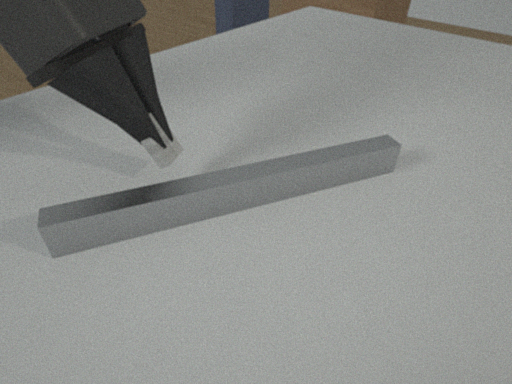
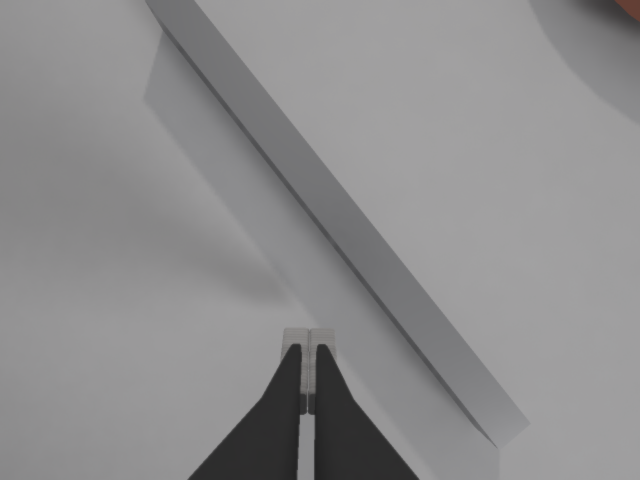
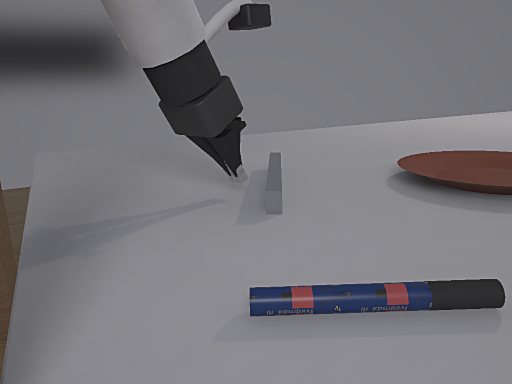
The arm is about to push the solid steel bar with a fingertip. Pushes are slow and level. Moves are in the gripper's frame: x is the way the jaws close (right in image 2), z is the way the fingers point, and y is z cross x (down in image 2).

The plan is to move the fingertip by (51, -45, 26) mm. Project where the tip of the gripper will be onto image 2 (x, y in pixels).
(431, 217)

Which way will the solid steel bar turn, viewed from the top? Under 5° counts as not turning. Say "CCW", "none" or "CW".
CCW

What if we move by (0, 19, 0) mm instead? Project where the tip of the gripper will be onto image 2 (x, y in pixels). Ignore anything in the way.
(308, 372)

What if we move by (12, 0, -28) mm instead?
(342, 391)
